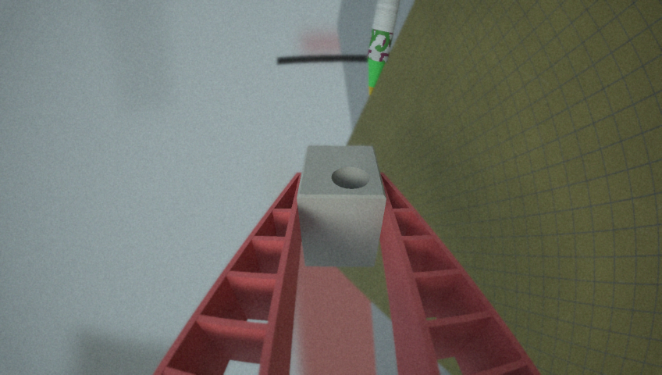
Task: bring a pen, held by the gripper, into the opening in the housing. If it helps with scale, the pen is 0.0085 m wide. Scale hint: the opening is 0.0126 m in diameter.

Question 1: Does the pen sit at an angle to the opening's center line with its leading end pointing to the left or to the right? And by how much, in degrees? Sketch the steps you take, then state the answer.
Leading end at (369, 95)
30 mm back along its center line: (384, 25)
If it were straight, that would be at (373, 23)
The difference has a component of 11.0 px to the right
At about 2.6 px/mm, that's 11.0 / 2.6 = 4.2 mm
Its back end leans asin(4.2 / 30) = 8° that way, so its leading end points to the left
=> Left, 8 degrees
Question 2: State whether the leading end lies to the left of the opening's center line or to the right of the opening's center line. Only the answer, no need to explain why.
Right
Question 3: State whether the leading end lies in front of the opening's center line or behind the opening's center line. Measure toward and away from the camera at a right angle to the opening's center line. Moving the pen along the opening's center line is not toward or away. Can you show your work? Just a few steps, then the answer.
Leading end at (369, 95), opening at (350, 177)
Gap along the axis ≈ 16.7 mm
Pushed straight in, it lands at (367, 130)
Its miss has a component of 46.4 px away from the viewer
Scale that way ≈ 1.25 px/mm
Offset = 46.4 / 1.25 = 37.1 mm
=> Behind
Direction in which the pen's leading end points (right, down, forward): [-0.14, 0.79, 0.60]
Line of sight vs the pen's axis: 74 degrees
